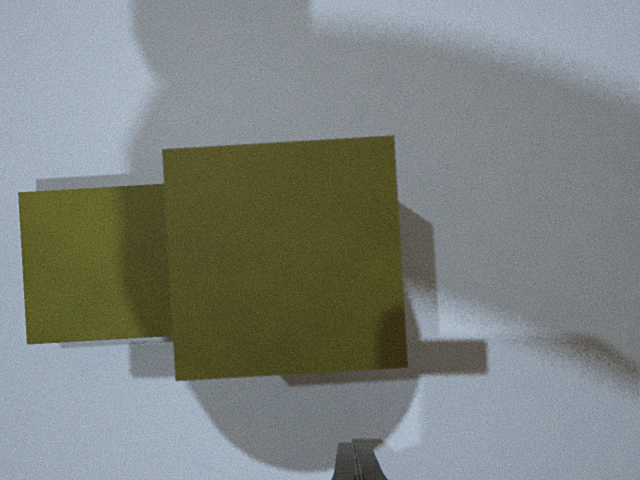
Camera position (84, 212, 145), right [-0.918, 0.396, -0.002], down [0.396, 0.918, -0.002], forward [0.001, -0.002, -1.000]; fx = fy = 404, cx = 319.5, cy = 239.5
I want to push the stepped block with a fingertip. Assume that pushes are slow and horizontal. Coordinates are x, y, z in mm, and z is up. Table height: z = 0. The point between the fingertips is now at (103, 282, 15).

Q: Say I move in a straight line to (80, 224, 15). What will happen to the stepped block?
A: It slides, and turns counterclockwise by about 20° (seen from above).

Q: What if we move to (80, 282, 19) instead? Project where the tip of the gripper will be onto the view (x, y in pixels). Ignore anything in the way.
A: (422, 440)

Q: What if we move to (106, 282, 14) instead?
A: (343, 466)
